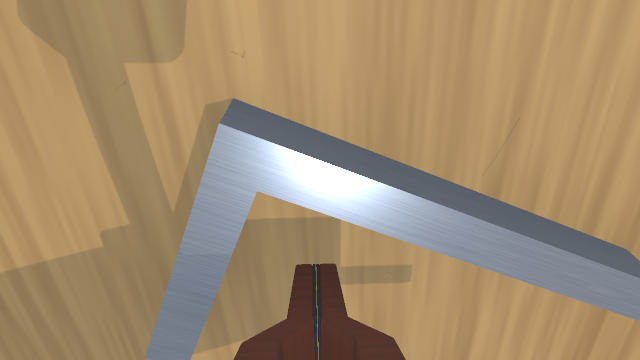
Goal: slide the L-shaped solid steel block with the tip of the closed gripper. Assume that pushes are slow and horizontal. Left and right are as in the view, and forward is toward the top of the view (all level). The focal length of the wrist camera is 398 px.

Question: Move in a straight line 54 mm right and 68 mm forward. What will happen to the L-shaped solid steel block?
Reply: It slides along with almost no turn.

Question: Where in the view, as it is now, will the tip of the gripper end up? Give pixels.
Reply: (519, 90)
